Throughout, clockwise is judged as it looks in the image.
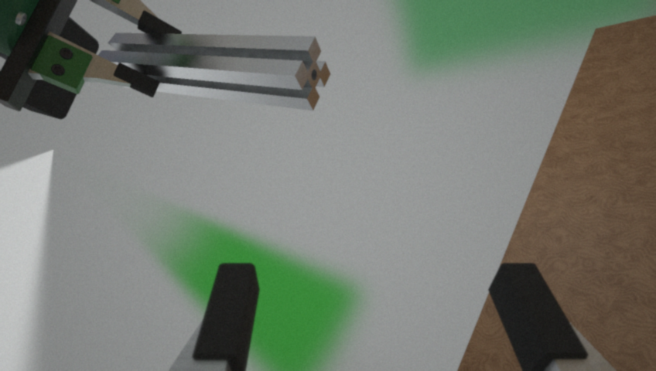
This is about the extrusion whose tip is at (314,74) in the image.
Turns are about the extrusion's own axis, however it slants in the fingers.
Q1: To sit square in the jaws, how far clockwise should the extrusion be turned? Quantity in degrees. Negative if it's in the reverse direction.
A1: -11

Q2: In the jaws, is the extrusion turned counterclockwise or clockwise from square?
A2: clockwise
